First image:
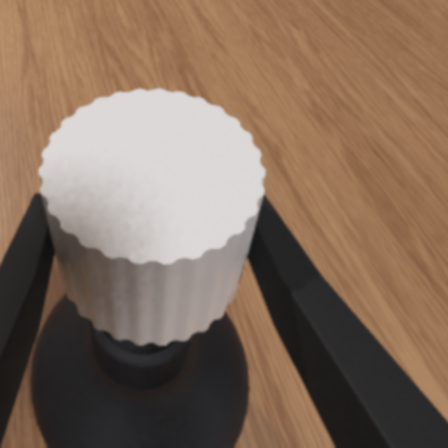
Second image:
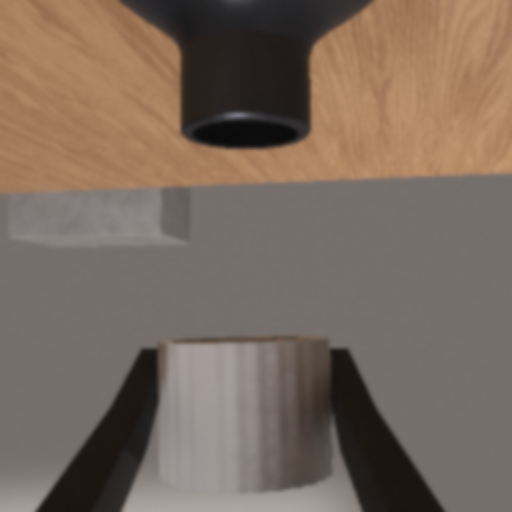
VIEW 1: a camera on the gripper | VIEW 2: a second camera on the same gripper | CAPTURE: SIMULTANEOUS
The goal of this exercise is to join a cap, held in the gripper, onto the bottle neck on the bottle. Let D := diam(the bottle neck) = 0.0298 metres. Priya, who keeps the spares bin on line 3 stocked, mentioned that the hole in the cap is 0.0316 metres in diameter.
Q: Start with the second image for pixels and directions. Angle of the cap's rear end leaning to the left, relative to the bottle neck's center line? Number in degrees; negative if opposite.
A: -1
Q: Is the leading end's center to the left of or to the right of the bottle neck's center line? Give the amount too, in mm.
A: left, 0.3 mm
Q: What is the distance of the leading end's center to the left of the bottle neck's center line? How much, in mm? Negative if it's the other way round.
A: +0.3
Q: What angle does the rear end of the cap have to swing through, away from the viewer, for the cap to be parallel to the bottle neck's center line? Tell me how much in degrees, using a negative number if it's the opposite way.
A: 0
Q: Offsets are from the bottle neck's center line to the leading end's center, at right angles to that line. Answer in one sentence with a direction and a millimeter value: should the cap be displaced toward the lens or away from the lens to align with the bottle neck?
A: It should be displaced 9.6 mm away from the lens.
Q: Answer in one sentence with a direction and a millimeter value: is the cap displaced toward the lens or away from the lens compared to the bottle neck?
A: It is displaced 9.6 mm toward the lens.
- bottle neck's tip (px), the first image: [141, 308]
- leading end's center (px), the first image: [149, 251]
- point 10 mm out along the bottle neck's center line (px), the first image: [142, 290]
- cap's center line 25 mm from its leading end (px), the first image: [150, 170]
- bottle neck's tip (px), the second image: [245, 134]
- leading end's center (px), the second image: [243, 339]
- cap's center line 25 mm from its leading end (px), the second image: [246, 460]
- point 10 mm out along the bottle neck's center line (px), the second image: [245, 178]
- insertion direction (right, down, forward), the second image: [0.00, -1.00, 0.07]
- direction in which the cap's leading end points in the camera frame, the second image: [-0.02, -1.00, 0.07]
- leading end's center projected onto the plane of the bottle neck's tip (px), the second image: [243, 123]
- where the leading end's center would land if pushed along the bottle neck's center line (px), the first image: [144, 344]
